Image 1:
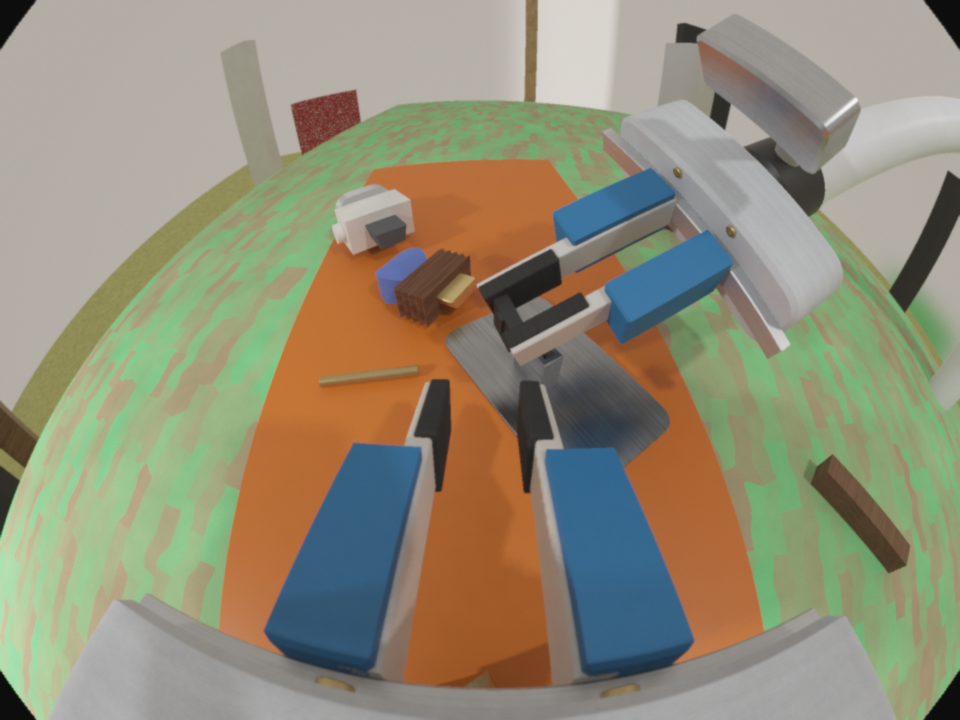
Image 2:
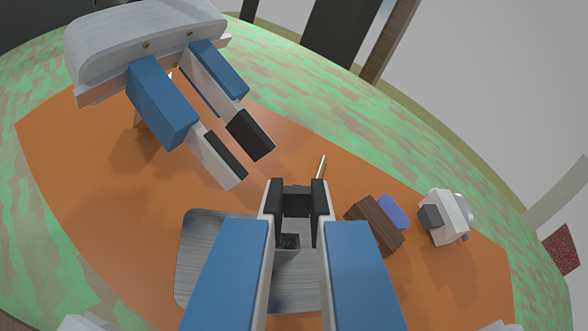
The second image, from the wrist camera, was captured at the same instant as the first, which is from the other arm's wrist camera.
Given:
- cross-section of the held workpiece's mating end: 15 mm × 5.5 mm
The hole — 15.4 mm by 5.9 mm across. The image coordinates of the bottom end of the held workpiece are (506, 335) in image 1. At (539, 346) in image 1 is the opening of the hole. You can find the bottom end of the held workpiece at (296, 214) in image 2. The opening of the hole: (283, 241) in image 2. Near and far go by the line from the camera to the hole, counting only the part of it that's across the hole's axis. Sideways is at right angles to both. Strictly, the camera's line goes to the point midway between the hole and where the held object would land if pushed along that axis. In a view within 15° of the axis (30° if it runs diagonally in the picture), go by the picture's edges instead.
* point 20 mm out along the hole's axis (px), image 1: (544, 313)
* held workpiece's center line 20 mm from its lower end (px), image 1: (509, 313)
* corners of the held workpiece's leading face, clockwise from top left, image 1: (493, 324), (504, 319), (520, 348), (508, 353)
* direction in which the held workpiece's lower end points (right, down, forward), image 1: [0.02, 0.36, 0.93]
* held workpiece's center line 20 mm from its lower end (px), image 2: (296, 190)
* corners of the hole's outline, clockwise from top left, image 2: (270, 235), (295, 237), (296, 246), (270, 245)
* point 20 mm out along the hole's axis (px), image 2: (293, 226)
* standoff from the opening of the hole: 8.5 mm
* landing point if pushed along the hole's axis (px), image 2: (292, 221)
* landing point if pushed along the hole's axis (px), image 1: (505, 349)
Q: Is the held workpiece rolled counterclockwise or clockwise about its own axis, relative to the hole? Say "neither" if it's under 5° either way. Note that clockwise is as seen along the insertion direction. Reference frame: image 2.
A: clockwise
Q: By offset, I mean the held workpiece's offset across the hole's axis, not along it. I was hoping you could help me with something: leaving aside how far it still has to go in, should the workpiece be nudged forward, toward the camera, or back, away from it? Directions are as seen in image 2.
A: forward
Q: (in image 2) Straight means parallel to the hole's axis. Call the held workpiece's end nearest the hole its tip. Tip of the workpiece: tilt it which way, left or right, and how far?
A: 19° to the left
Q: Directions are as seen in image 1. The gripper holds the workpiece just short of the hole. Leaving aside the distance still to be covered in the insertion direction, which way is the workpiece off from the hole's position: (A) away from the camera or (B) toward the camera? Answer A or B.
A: B
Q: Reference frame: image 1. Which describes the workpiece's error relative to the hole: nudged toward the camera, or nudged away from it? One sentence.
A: It's nudged toward the camera.
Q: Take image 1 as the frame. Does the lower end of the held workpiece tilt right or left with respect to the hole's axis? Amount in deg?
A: left, 3°
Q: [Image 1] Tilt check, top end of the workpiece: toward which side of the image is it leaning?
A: Right
